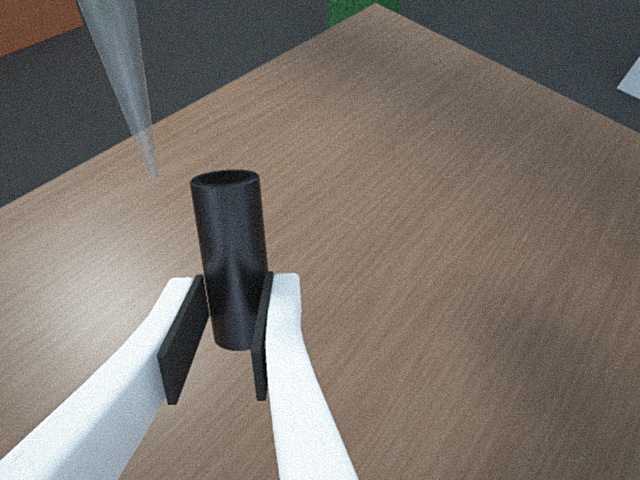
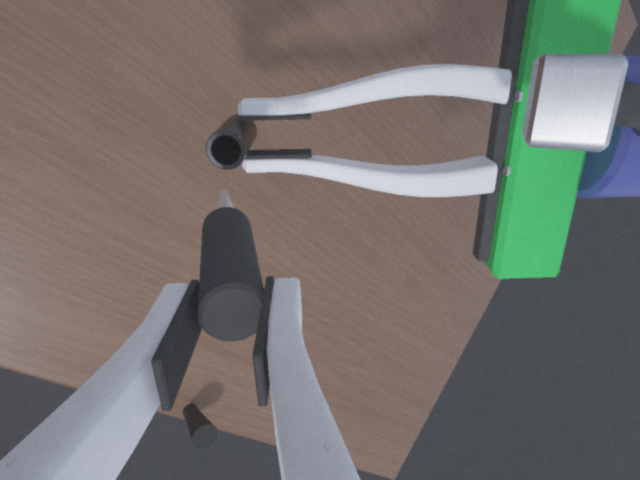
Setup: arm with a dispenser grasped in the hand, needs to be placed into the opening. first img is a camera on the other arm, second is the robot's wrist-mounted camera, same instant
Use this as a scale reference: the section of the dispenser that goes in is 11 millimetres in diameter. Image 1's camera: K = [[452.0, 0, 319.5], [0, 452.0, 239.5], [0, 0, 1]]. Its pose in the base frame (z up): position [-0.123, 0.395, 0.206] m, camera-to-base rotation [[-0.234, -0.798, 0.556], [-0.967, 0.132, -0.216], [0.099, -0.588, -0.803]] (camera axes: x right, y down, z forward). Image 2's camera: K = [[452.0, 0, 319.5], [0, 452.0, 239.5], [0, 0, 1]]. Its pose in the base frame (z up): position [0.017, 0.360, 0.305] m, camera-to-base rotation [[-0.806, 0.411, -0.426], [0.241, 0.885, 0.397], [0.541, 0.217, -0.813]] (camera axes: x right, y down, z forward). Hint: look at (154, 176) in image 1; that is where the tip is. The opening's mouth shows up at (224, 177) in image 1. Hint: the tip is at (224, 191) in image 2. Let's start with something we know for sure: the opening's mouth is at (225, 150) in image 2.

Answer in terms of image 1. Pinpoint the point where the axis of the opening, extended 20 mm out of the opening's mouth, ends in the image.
(213, 89)
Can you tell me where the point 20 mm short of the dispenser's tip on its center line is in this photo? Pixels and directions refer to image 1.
(131, 93)
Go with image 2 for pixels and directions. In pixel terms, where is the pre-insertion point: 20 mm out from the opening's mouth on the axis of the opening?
(216, 162)
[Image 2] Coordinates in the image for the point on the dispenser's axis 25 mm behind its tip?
(225, 212)
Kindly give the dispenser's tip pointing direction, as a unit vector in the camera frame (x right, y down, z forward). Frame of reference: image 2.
[-0.21, -0.40, 0.89]
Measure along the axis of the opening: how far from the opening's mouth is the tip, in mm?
0.4 mm
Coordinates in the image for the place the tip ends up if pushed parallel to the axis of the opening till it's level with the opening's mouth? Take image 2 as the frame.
(224, 191)
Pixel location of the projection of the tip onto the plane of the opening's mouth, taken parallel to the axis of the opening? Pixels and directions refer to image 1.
(154, 178)
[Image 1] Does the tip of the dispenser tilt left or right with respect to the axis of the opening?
Right
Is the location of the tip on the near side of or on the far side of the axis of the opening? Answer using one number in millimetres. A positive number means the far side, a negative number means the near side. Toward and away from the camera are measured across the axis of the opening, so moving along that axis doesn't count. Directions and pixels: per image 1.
7.1
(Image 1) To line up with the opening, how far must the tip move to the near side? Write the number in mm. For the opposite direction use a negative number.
7.1
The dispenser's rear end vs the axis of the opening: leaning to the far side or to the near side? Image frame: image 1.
Near side
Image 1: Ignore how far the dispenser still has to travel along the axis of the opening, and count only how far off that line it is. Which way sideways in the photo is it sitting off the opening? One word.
left
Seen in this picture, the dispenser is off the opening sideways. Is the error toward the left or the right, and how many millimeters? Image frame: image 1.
Toward the left, 16.2 mm
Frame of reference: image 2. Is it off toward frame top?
No
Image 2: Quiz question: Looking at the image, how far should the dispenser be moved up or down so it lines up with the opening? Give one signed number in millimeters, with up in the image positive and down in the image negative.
+17.6 mm
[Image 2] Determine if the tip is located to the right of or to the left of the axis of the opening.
Left
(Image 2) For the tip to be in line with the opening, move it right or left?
Right
